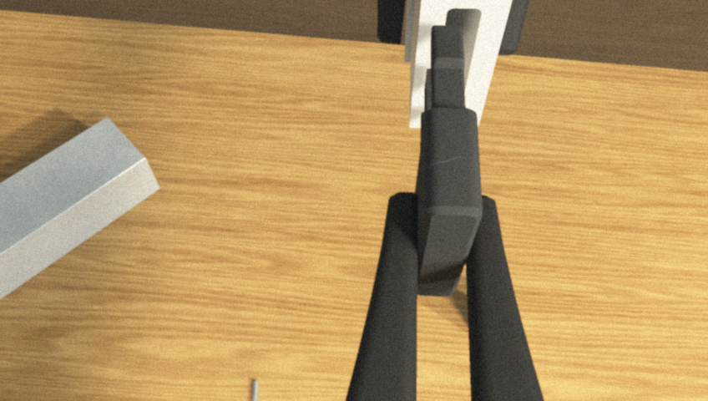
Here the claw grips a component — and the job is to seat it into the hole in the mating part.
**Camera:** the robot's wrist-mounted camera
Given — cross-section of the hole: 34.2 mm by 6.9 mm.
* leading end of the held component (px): [439, 78]
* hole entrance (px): [454, 68]
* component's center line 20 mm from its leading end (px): [440, 156]
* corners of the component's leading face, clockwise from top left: [431, 24], [462, 25], [445, 121], [420, 120]
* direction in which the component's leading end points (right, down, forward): [0.06, -0.87, 0.49]
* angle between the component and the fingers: 0.0°
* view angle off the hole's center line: 47.9°
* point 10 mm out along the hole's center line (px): [455, 103]
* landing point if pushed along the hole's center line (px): [438, 58]

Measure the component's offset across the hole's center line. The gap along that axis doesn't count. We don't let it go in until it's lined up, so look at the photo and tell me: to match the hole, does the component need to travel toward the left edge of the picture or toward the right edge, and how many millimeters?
Toward the right edge, 3.3 mm

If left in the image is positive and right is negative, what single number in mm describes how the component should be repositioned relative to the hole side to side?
-3.3 mm

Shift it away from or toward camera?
Away
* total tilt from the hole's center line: 0.0°
